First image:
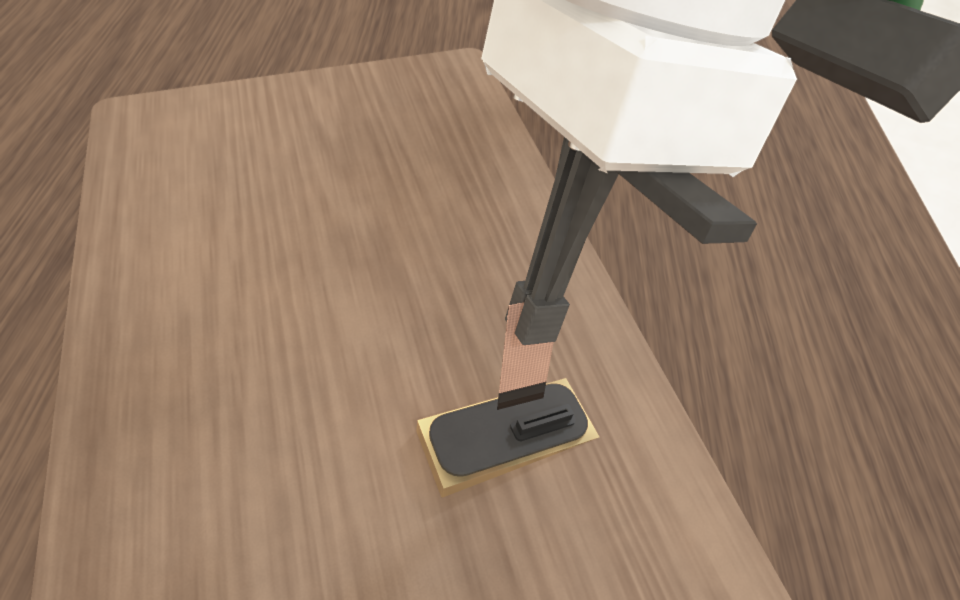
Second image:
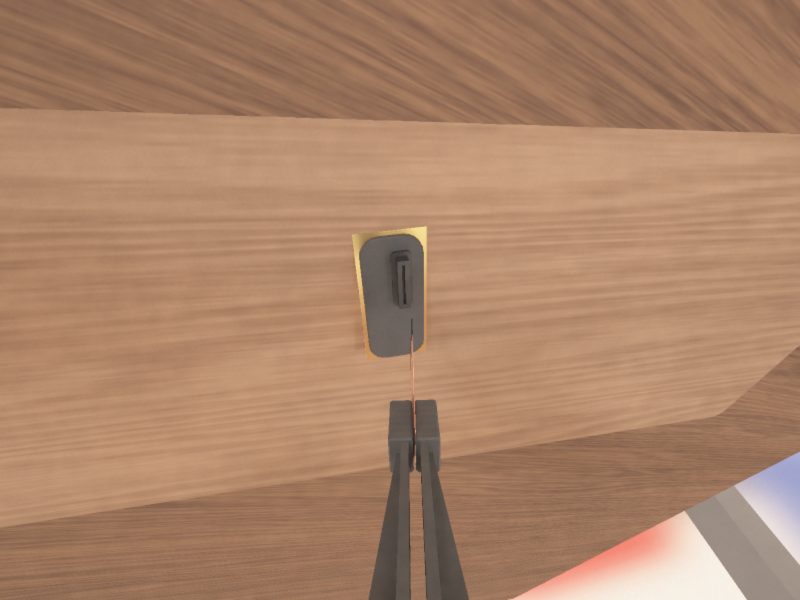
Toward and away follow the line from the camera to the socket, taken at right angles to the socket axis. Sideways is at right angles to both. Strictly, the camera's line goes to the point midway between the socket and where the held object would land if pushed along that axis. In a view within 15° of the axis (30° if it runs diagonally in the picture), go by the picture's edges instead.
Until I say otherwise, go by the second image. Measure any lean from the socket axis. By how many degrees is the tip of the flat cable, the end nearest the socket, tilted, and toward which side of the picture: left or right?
10° to the right

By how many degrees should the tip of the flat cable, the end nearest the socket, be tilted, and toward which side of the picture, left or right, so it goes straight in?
10° to the left

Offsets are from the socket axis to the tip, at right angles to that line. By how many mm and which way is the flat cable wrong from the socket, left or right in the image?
4 mm left

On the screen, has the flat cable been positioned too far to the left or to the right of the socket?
It has been positioned too far to the left.

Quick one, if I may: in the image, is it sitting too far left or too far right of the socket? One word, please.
left

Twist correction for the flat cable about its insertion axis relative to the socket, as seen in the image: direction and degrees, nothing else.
counterclockwise 2°

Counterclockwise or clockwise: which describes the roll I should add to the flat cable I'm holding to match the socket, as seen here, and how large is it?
Counterclockwise, 2°.

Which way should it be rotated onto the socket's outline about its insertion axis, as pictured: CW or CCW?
CCW

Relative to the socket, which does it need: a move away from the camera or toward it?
toward

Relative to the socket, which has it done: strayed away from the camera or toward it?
away

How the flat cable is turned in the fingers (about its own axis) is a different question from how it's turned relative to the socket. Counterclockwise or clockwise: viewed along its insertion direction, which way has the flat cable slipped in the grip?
It has slipped clockwise in the grip.

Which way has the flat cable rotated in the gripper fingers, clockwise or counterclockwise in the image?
Clockwise
